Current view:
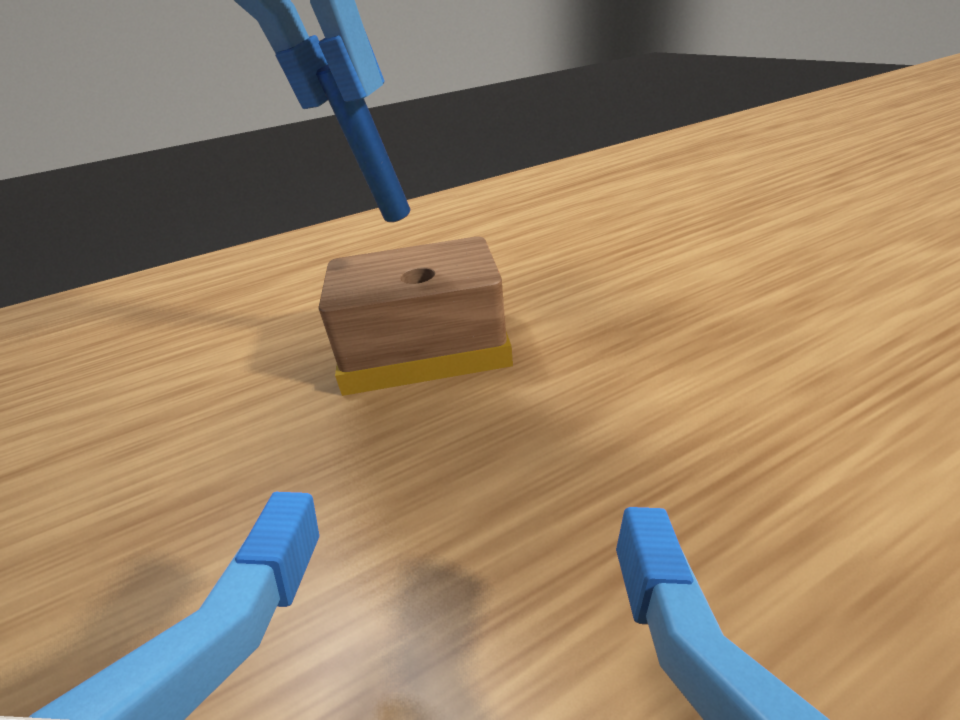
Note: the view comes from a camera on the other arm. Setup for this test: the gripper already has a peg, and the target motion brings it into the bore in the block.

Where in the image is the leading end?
(397, 215)
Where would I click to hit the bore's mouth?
(417, 275)
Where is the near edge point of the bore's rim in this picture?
(419, 282)
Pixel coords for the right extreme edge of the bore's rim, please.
(434, 272)
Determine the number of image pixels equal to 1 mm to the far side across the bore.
1.1
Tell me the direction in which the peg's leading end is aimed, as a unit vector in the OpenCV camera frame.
[0.28, 0.69, 0.67]
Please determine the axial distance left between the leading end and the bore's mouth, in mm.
24 mm
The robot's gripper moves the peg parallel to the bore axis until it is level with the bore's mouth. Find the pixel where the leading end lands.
(409, 272)
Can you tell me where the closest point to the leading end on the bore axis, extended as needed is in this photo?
(406, 217)
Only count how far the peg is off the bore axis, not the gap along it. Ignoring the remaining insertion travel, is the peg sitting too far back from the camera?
Yes.
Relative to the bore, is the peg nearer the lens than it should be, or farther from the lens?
Farther
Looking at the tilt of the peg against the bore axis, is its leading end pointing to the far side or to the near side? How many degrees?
Far side, 5°
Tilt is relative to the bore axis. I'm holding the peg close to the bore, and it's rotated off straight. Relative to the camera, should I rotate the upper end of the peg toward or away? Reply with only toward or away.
away
